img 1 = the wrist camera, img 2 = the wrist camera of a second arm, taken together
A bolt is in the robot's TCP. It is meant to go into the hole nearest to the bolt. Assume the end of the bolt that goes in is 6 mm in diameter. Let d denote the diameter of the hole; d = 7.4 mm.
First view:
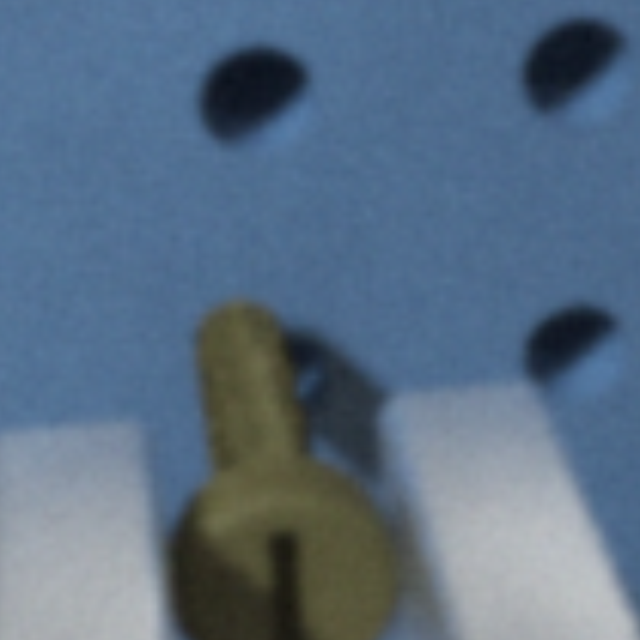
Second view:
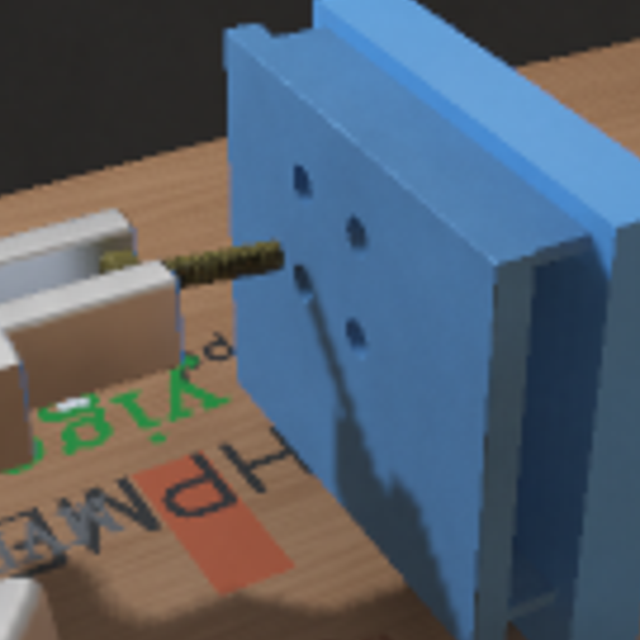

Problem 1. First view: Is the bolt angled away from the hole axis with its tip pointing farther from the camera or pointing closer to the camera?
farther
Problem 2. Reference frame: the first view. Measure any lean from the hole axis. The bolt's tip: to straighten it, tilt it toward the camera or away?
Toward, by 6°.
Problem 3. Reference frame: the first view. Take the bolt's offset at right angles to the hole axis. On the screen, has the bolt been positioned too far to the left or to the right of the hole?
It has been positioned too far to the left.
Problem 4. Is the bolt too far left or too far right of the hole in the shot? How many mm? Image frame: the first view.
Left, 1.8 mm
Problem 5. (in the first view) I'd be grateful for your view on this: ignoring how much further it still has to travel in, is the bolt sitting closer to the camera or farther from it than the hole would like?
closer
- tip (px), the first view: (239, 340)
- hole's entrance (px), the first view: (275, 383)
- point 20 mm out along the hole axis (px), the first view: (309, 551)
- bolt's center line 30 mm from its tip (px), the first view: (282, 570)
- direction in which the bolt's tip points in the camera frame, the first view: [-0.01, -0.34, 0.94]
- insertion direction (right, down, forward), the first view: [-0.03, -0.43, 0.90]
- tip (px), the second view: (277, 255)
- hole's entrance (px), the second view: (302, 283)
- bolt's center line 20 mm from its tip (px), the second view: (176, 273)
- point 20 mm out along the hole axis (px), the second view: (203, 311)
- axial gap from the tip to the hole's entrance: 3.9 mm
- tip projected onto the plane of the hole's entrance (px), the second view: (296, 250)
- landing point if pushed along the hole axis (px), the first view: (234, 312)
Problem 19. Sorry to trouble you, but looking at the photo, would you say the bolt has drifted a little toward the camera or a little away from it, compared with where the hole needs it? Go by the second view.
toward
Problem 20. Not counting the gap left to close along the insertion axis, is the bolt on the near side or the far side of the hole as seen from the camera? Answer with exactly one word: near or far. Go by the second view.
near
